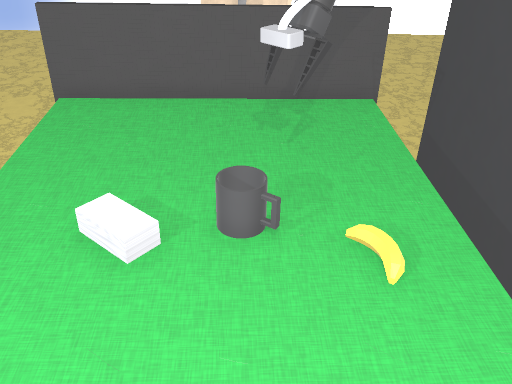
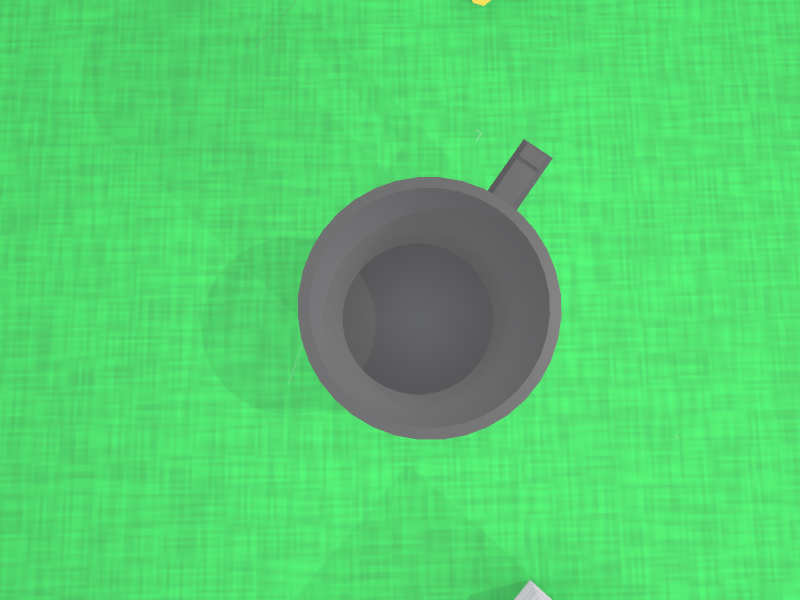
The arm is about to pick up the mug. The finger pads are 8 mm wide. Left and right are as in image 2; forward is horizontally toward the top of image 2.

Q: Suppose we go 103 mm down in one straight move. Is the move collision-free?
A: Yes.
